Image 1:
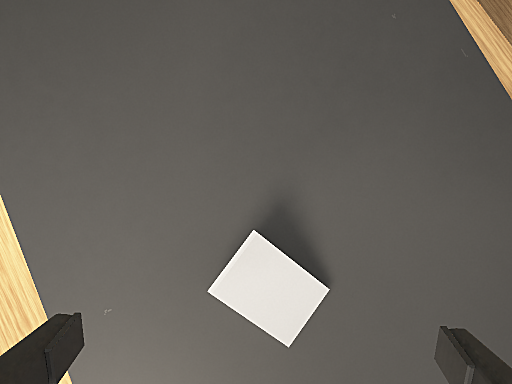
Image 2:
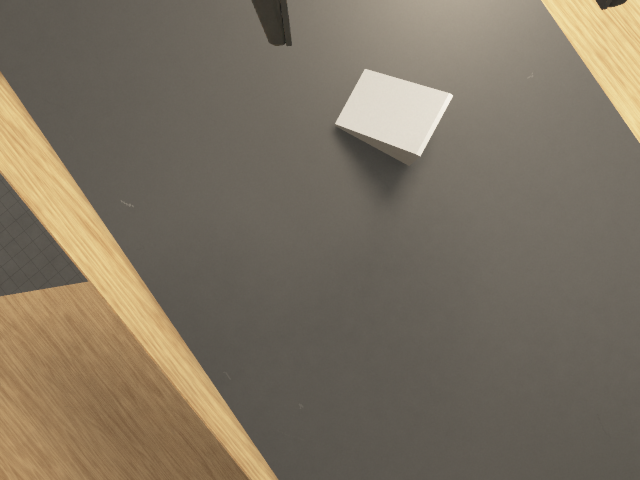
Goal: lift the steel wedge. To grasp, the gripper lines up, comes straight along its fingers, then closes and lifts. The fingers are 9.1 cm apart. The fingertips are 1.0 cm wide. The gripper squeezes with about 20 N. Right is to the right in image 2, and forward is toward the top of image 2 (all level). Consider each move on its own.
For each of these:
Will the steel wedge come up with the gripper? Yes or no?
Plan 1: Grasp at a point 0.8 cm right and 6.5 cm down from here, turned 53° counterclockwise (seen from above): Yes
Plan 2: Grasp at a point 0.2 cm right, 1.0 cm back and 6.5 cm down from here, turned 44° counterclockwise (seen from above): Yes
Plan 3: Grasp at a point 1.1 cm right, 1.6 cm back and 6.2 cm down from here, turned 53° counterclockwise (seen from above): Yes
